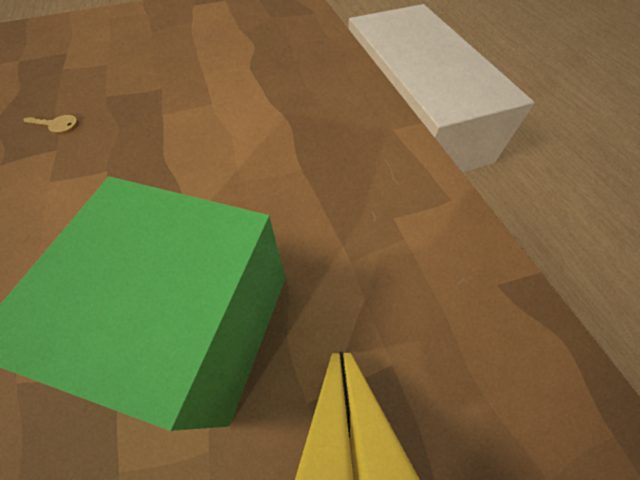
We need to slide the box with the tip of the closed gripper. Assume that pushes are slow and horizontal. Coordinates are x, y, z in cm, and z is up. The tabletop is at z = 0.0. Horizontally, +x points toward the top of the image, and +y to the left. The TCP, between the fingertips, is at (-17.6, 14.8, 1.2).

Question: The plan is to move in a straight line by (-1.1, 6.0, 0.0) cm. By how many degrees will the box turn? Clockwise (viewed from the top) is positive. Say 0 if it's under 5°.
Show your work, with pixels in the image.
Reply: The push goes from (341, 362) to (218, 385).
In the image, it goes mostly left.
The center of mass is at (170, 304). Projected to the push's height, it's at (187, 317).
The push's line passes below the center of mass.
Pushing left, below the center of mass, turns it clockwise.
Answer: 13

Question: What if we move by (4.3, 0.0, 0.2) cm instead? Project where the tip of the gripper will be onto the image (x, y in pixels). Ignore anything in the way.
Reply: (338, 280)
